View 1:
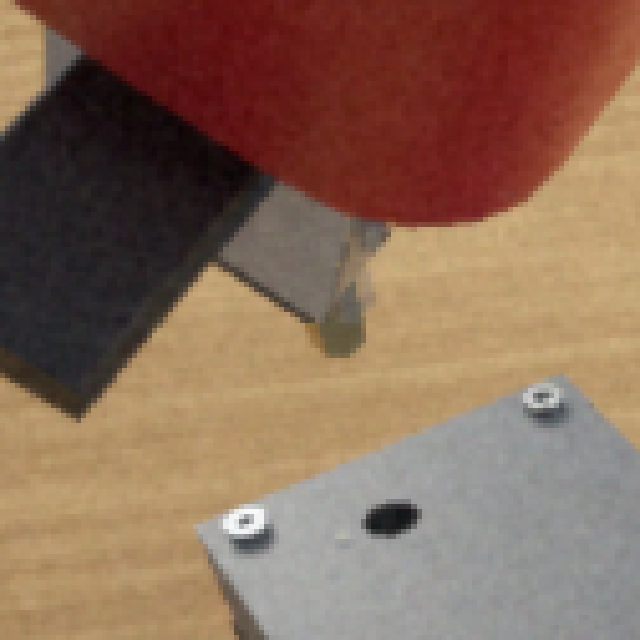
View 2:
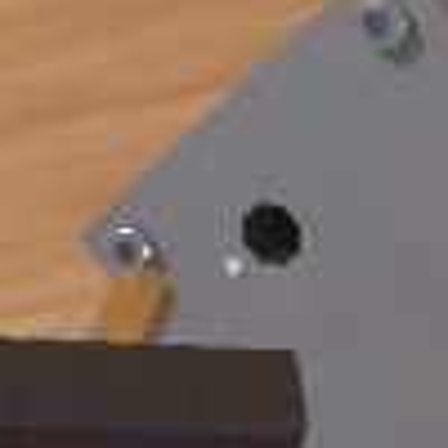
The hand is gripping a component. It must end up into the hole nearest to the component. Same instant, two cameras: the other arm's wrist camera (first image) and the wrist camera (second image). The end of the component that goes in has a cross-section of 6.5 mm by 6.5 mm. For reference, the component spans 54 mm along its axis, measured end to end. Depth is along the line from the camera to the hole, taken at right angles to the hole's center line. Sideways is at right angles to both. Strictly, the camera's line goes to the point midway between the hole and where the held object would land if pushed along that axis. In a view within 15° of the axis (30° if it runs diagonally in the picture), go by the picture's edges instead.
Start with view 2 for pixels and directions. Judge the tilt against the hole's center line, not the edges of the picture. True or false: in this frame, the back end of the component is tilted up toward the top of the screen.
False

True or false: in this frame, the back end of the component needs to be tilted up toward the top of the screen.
True

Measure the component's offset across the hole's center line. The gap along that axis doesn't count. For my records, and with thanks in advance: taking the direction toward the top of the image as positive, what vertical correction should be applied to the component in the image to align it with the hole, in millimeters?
-2.5 mm

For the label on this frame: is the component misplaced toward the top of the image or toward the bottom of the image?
Top
